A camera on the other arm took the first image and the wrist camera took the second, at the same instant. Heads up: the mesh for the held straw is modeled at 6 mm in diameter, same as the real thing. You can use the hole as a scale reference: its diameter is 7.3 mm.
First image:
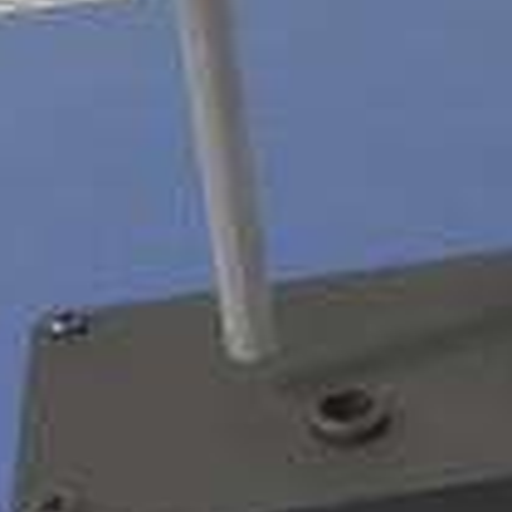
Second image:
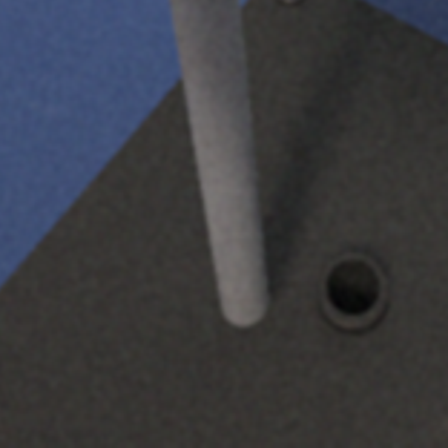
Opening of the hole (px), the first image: (347, 405)
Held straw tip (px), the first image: (252, 348)
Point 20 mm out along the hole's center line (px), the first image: (331, 258)
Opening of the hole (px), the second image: (353, 287)
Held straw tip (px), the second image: (244, 300)
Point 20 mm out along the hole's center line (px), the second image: (352, 216)
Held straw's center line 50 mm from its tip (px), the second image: (216, 87)
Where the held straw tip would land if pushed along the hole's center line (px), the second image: (247, 314)
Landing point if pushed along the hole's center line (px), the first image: (256, 377)
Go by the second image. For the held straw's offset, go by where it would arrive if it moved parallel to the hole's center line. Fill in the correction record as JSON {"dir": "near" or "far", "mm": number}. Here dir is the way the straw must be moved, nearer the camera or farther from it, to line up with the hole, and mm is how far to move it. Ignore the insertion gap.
{"dir": "far", "mm": 1.7}
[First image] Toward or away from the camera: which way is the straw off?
Away from the camera
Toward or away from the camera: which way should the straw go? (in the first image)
Toward the camera
